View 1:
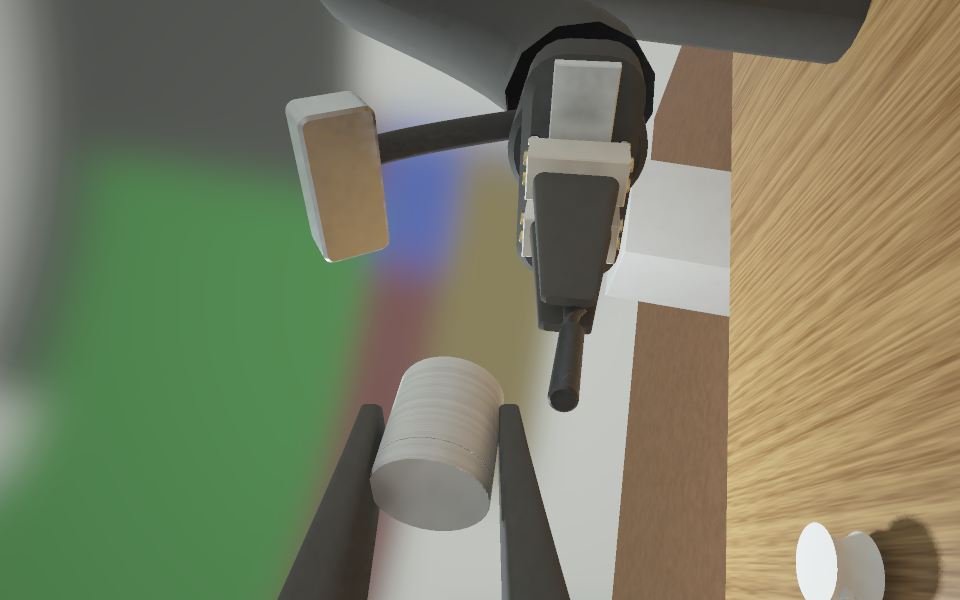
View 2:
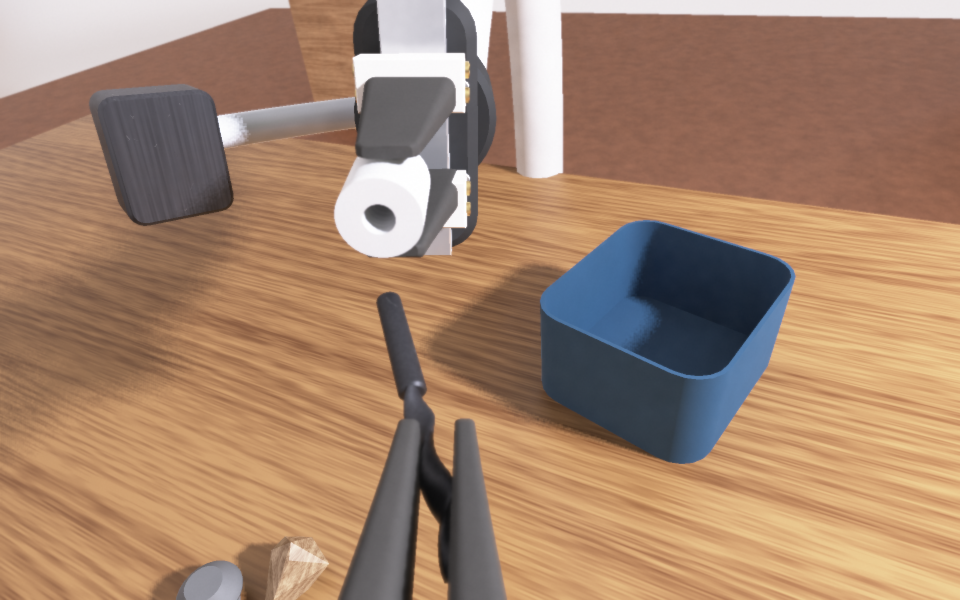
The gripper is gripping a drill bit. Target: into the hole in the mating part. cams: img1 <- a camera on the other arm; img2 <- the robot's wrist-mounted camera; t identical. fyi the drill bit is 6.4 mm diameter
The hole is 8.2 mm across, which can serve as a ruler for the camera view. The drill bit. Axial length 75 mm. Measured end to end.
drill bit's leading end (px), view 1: (562, 400)
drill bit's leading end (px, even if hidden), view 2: (388, 300)
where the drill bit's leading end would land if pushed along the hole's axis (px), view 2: (388, 296)
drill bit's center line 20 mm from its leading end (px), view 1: (568, 356)
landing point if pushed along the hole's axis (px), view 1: (562, 406)
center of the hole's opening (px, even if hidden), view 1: (451, 394)
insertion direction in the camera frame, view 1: [-0.13, 0.61, -0.78]
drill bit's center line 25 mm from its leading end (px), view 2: (405, 366)
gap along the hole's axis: 1.7 mm
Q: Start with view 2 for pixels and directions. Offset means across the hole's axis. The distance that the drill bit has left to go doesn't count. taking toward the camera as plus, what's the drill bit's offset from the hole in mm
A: -21.6 mm
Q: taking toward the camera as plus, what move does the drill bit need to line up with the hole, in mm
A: +21.6 mm
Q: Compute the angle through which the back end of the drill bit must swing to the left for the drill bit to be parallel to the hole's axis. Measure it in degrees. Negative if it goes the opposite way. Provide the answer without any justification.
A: 16.5
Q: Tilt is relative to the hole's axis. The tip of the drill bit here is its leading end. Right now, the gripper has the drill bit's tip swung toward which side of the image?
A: Left
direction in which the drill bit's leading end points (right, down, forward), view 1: [-0.20, 0.36, -0.91]
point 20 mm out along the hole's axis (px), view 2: (366, 262)
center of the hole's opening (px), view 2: (379, 219)
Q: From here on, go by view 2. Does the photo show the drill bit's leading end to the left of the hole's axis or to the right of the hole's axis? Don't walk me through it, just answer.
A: right
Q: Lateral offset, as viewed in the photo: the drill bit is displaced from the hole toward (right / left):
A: Right
